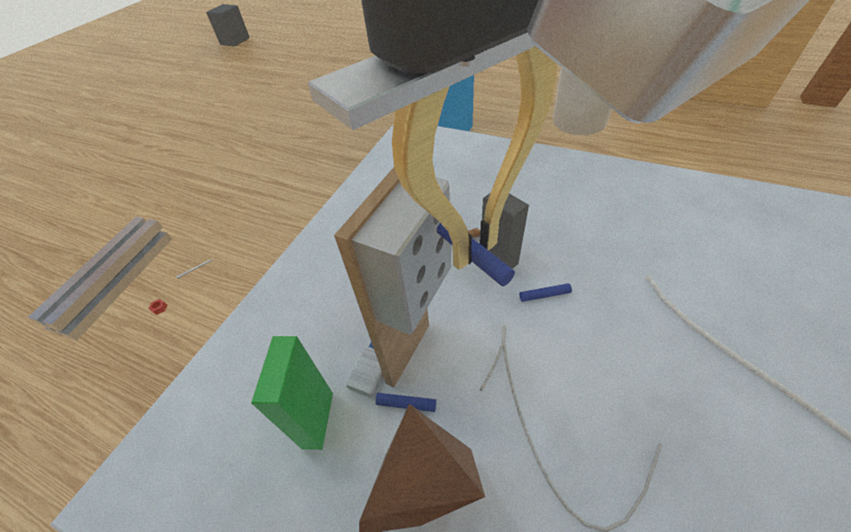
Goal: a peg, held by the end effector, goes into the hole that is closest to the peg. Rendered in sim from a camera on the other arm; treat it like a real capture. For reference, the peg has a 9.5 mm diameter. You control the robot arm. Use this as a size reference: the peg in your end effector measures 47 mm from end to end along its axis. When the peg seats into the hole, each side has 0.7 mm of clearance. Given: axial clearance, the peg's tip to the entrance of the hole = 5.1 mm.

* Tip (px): (443, 226)
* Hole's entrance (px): (438, 215)
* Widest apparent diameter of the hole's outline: 20 px
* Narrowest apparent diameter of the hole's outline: 7 px
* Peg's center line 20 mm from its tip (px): (468, 247)
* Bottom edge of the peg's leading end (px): (438, 234)
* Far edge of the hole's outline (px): (441, 216)
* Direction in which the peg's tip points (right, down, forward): [-0.62, -0.56, 0.55]
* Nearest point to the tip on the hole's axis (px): (446, 217)
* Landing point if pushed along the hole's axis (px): (434, 224)

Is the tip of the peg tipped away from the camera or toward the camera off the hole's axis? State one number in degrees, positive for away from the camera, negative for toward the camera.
17.4

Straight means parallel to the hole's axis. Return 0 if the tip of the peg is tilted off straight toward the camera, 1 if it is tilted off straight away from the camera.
1

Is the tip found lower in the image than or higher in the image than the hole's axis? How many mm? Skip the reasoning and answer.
5.2 mm lower

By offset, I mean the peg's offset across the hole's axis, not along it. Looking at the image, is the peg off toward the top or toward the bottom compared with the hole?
It's off toward the bottom of the image.

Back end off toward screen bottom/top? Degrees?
Toward screen bottom, 17.5°

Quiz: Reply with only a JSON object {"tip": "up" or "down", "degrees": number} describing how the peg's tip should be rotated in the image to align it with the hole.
{"tip": "down", "degrees": 17.5}
